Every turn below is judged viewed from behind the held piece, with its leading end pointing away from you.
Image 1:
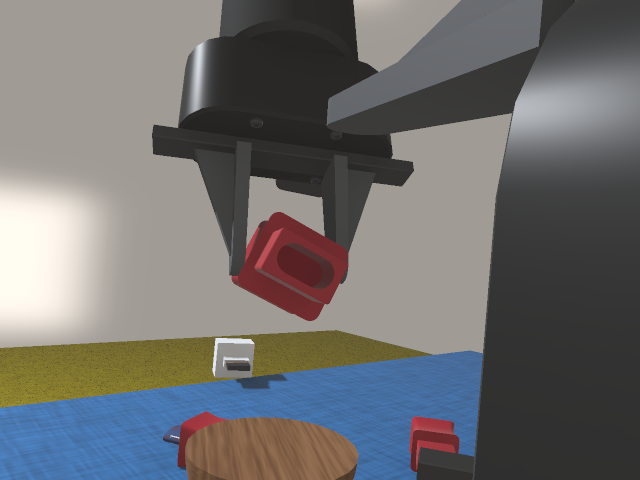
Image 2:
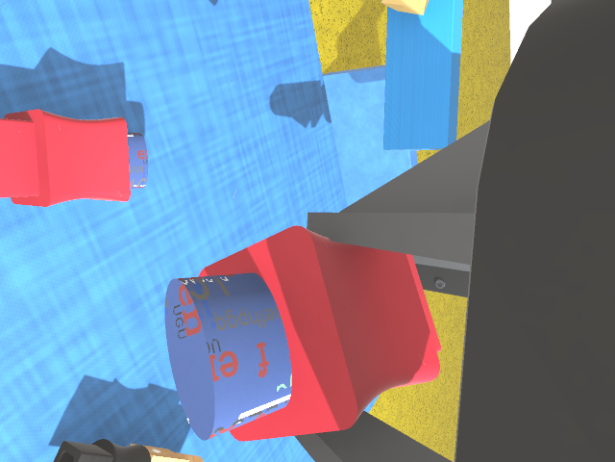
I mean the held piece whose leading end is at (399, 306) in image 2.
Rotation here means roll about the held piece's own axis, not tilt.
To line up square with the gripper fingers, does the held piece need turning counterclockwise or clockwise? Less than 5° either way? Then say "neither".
clockwise
